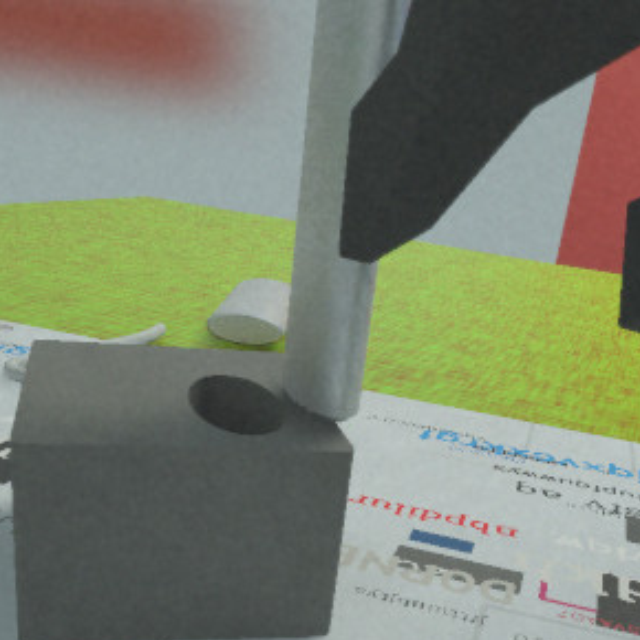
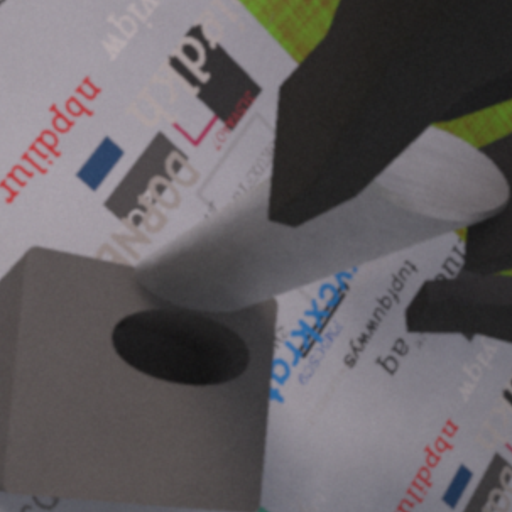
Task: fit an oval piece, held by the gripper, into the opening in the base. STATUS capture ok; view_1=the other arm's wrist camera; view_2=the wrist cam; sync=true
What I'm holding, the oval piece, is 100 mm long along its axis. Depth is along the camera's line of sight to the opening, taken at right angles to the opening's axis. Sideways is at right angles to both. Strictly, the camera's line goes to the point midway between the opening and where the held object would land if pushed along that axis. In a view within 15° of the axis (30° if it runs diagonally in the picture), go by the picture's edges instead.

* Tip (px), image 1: [318, 396]
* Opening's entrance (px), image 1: [236, 402]
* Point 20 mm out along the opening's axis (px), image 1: [242, 310]
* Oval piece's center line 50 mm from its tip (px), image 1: [346, 153]
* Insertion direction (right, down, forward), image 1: [-0.12, 0.90, 0.42]
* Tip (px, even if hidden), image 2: [196, 283]
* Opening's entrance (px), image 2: [183, 347]
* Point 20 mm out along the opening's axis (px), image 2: [213, 338]
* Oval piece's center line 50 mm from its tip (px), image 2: [284, 240]
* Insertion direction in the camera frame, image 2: [-0.43, -0.01, 0.90]
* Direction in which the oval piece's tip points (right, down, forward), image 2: [-0.43, -0.01, 0.90]
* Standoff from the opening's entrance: 2 mm
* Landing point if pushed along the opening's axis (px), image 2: [192, 284]
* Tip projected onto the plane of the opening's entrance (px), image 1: [317, 407]
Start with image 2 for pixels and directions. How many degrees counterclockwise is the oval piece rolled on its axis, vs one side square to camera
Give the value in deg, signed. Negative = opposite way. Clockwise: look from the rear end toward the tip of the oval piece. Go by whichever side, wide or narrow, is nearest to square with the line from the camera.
-34
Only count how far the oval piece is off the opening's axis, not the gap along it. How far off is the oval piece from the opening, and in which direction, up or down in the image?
15 mm up
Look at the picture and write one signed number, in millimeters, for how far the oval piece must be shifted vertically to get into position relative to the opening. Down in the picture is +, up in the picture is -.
+15 mm
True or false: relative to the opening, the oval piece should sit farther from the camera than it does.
False
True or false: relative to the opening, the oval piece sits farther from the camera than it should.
True
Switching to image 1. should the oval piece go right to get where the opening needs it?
no
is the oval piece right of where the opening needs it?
yes
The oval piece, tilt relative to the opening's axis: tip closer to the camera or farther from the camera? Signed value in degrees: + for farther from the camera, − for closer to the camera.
0
